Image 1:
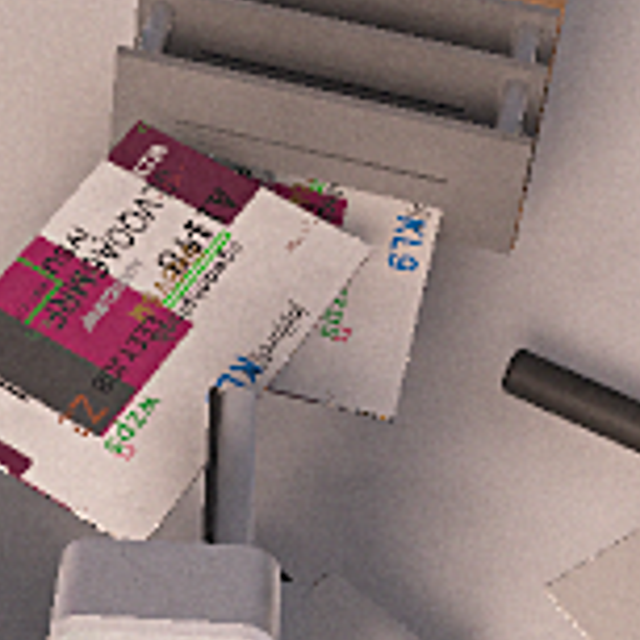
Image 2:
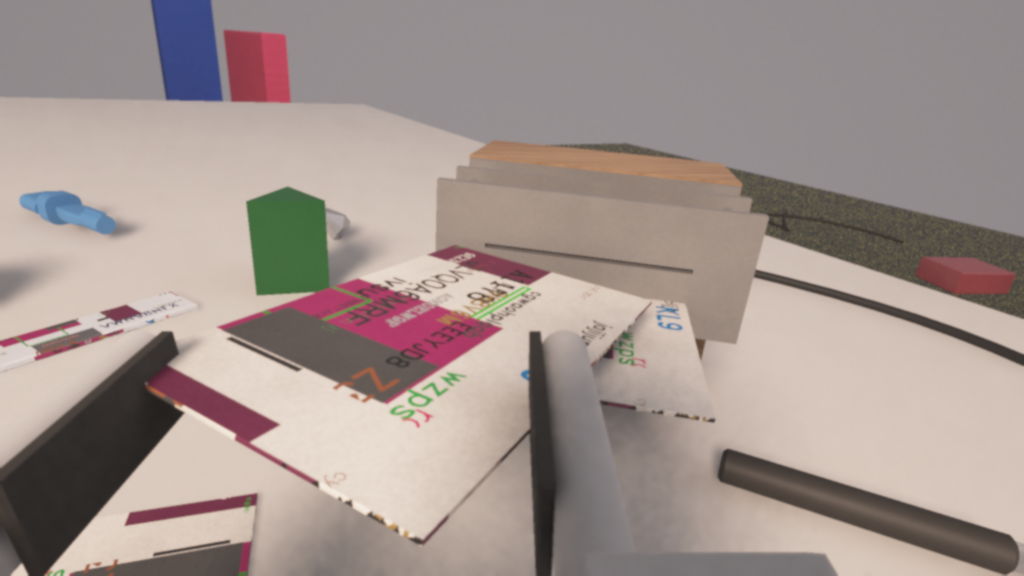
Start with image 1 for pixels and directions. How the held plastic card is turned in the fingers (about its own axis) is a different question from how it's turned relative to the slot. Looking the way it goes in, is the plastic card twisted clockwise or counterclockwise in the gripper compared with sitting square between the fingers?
It's twisted clockwise in the gripper.
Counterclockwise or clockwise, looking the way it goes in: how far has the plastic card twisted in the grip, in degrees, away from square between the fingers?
clockwise, 8 degrees
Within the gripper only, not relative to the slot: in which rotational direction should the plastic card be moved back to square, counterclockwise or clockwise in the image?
Counterclockwise
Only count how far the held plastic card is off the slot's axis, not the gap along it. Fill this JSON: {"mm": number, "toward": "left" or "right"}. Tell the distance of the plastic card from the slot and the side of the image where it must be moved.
{"mm": 9.1, "toward": "right"}
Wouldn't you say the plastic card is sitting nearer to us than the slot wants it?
No
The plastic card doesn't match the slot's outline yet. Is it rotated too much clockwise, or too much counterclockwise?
It's rotated too much clockwise.
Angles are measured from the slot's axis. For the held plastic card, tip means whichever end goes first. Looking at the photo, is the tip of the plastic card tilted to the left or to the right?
To the right.
